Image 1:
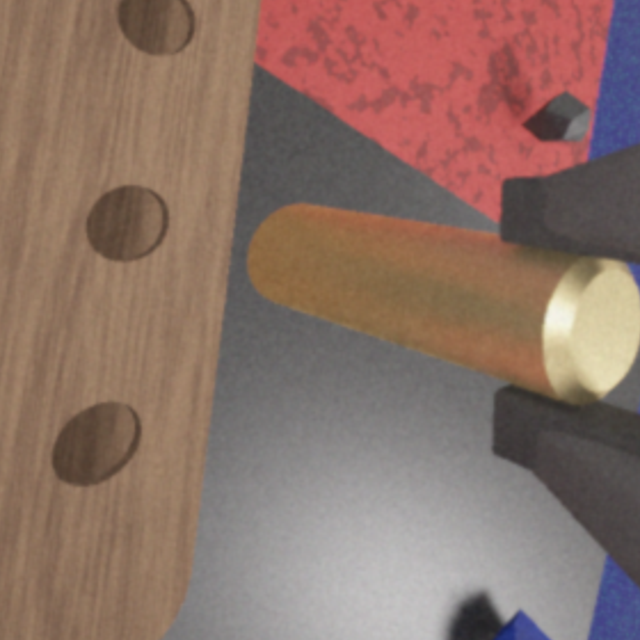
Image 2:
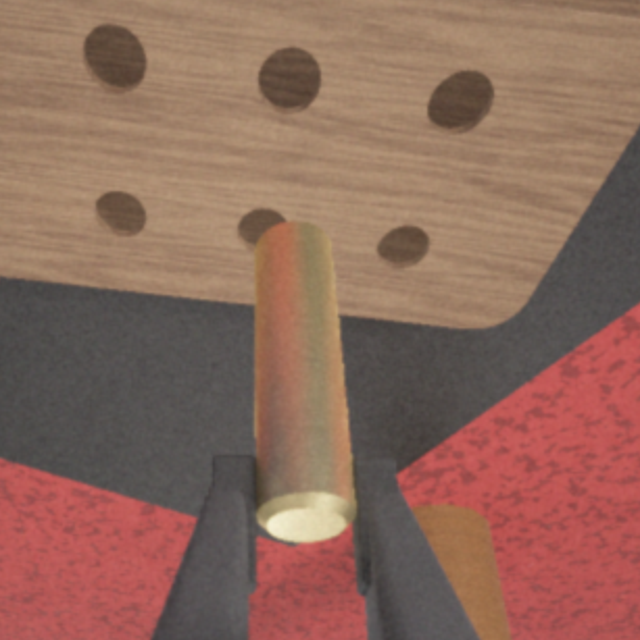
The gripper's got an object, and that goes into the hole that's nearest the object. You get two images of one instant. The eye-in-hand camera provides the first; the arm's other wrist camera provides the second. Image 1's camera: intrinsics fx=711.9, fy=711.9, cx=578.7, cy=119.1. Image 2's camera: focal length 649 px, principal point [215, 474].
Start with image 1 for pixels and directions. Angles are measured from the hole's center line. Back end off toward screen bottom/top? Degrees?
Toward screen bottom, 3°

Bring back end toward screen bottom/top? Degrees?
Toward screen top, 3°

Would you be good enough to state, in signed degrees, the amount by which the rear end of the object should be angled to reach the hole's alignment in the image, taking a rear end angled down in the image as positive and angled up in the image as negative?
-3°

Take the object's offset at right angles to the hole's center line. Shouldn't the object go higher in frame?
Yes

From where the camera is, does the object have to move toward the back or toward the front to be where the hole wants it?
back

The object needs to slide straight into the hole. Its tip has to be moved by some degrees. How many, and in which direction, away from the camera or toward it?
3 degrees, toward the camera.

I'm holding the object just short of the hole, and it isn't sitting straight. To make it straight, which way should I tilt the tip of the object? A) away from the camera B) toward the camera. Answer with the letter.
B

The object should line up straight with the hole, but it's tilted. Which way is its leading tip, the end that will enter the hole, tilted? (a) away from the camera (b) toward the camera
a
